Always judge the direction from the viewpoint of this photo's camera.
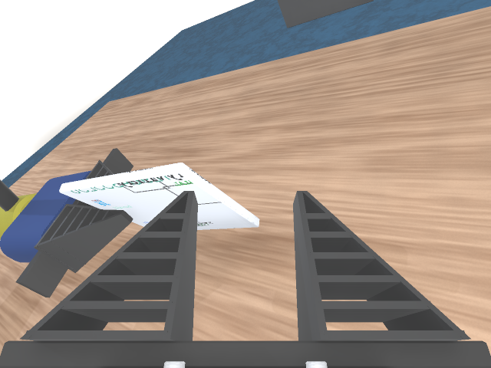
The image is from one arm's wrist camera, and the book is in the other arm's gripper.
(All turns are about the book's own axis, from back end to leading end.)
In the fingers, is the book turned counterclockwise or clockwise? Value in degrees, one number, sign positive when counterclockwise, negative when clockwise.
17
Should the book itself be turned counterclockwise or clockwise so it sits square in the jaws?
Clockwise
